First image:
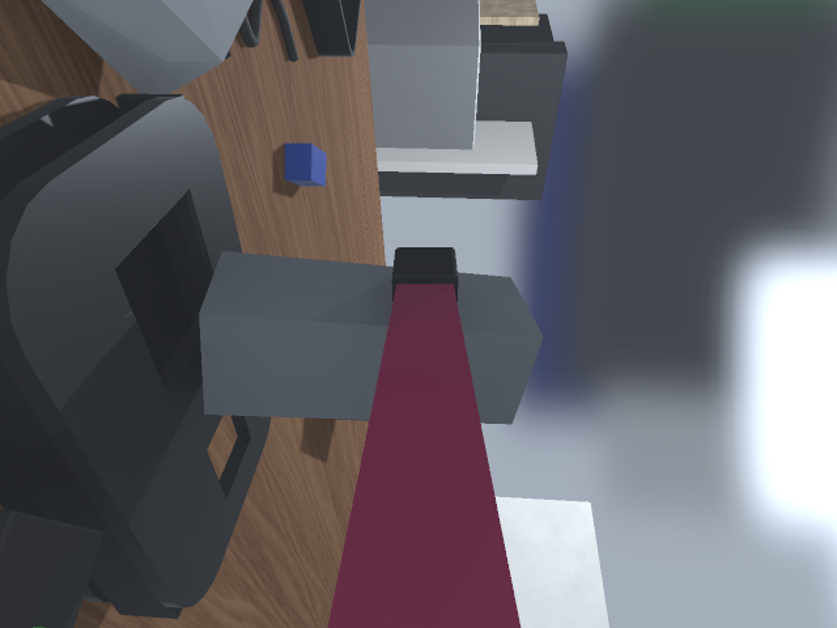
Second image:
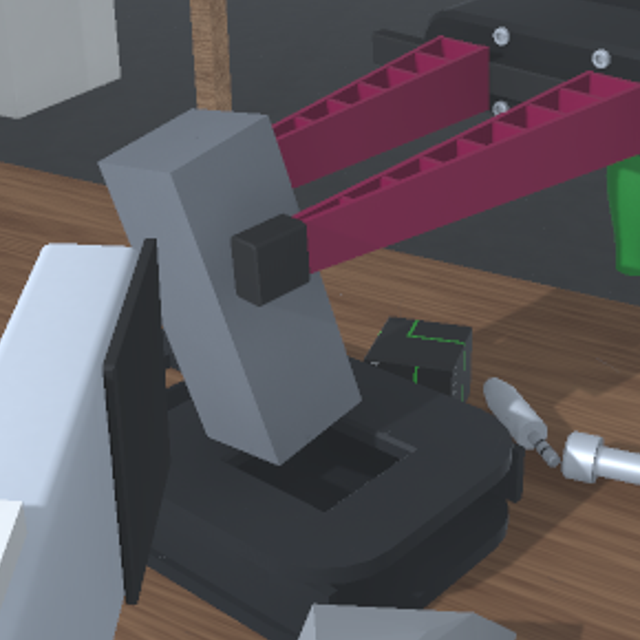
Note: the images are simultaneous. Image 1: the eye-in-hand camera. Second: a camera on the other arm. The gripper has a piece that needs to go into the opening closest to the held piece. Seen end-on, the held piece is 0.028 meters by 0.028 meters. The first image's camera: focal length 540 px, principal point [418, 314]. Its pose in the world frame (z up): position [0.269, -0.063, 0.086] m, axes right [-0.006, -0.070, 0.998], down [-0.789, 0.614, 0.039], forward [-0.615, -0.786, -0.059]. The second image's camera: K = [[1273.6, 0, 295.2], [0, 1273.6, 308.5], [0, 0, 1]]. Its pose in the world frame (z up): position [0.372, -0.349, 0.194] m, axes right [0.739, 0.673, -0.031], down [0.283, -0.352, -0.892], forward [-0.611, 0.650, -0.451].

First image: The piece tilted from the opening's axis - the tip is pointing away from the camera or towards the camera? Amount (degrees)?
15 degrees towards
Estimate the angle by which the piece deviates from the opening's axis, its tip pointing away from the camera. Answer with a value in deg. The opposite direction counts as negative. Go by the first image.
-15
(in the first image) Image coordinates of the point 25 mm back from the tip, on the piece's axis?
[320, 336]
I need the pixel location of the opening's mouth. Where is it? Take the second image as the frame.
[318, 453]
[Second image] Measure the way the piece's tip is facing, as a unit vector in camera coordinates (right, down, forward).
[0.29, 0.85, 0.44]
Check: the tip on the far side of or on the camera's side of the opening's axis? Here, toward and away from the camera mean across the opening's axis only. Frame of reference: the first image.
far side
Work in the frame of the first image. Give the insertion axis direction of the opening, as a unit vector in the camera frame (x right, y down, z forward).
[-1.00, -0.04, 0.06]
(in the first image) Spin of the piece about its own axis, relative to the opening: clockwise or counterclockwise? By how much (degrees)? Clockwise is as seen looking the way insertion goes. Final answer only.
5 degrees clockwise
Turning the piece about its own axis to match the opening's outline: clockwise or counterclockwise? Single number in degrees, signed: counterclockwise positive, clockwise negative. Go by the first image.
5
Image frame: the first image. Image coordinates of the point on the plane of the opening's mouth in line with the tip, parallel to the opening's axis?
[191, 329]
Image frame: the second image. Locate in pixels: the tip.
[283, 418]
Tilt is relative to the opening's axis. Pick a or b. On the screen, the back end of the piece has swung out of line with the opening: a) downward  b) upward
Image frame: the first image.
a
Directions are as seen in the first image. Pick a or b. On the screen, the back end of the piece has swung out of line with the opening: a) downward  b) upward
a
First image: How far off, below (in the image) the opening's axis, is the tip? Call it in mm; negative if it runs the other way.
9
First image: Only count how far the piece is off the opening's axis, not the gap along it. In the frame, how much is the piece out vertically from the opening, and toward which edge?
9 mm, toward the bottom edge
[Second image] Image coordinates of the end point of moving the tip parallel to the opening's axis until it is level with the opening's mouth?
[284, 437]
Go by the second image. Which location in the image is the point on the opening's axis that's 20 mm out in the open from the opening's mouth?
[316, 381]
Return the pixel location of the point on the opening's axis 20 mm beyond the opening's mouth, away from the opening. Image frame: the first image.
[265, 293]
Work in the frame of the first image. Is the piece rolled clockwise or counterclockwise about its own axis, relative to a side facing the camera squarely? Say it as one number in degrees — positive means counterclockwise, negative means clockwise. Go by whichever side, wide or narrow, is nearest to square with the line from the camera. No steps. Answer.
36
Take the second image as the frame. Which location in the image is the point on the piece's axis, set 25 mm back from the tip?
[252, 332]
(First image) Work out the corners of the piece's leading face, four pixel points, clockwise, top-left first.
[222, 251], [224, 342], [204, 414], [199, 313]
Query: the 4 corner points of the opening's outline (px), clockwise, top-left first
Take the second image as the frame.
[224, 458], [312, 405], [411, 448], [324, 508]
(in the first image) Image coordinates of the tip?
[213, 330]
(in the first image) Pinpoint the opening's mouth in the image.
[179, 290]
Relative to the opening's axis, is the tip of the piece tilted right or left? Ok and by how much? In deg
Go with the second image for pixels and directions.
15 degrees right
